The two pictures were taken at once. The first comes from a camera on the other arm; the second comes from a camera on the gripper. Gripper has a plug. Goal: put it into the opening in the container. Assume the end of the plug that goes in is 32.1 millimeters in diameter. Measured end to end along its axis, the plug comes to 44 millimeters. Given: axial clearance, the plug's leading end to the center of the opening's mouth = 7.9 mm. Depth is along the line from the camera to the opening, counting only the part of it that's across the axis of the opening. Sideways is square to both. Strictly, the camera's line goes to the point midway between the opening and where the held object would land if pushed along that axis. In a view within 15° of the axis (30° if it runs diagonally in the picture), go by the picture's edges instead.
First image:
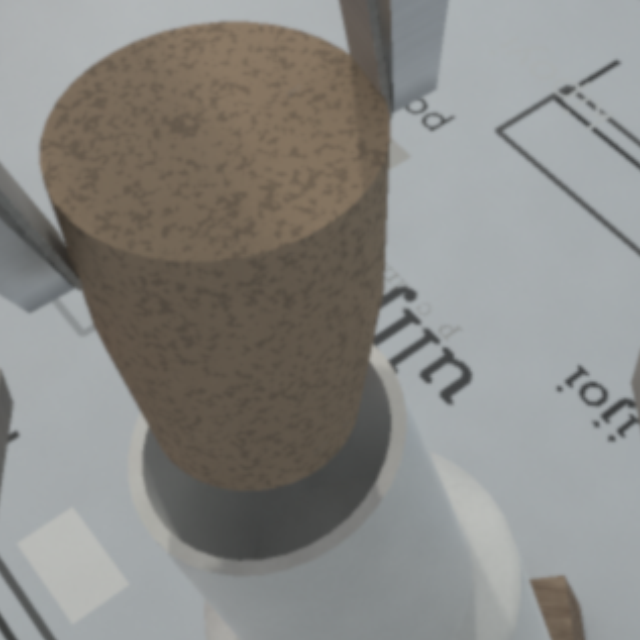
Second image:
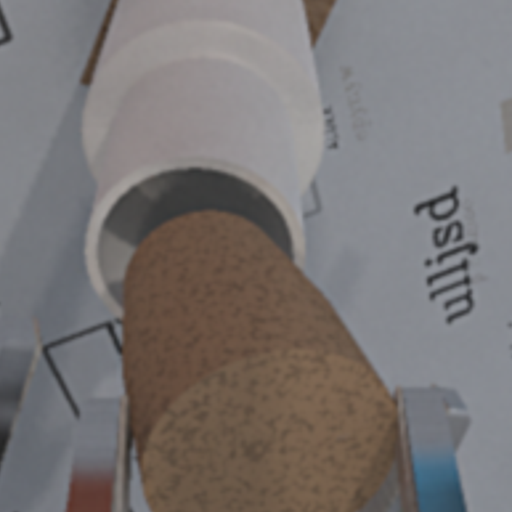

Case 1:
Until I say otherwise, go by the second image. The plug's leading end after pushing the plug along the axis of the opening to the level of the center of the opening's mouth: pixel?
(203, 256)
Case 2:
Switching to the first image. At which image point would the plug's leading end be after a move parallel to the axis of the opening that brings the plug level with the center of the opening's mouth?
(273, 431)
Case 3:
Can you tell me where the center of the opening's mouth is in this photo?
(264, 436)
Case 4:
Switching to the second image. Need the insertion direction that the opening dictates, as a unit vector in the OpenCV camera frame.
[-0.02, -0.51, 0.86]
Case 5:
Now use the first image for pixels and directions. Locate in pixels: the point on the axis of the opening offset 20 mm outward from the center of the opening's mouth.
(212, 352)
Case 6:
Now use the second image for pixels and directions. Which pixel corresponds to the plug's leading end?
(201, 282)
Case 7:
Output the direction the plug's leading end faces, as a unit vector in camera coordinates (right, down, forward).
[-0.25, -0.49, 0.83]
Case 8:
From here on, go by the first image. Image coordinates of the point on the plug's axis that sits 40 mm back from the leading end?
(219, 160)
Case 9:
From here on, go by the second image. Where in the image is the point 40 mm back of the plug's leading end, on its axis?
(265, 440)
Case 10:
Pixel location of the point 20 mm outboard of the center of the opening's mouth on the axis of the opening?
(191, 324)
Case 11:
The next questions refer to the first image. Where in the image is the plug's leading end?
(254, 399)
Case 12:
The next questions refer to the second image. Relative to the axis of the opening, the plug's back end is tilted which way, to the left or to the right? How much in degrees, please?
Right, 13.2°
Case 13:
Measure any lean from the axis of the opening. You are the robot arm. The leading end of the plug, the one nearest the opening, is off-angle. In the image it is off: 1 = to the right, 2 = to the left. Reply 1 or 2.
2
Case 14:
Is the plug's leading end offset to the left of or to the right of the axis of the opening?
Right
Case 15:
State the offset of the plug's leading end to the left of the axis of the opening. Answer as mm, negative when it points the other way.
-1.3
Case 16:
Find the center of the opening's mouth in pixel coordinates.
(195, 256)
